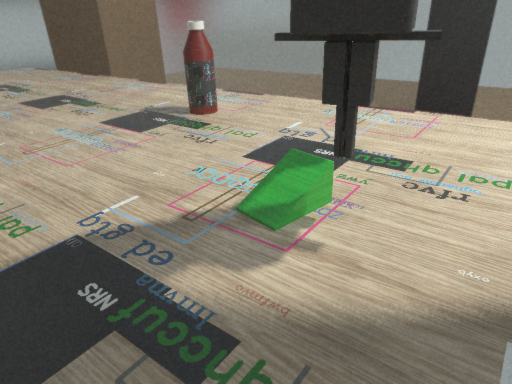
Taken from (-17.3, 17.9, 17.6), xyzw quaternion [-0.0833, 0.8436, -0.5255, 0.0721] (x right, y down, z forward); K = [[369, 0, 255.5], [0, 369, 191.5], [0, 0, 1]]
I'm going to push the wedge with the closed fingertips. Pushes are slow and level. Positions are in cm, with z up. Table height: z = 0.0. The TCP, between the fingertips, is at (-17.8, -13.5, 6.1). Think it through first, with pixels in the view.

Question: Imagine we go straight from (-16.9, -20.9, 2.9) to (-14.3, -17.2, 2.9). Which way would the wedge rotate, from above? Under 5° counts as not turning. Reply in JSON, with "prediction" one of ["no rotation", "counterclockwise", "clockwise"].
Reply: Center of mass: (292, 188)
Path: (333, 159) to (306, 170)
The line of the push goes through the center of mass.
That leaves almost no lever to turn it.
Answer: {"prediction": "no rotation"}
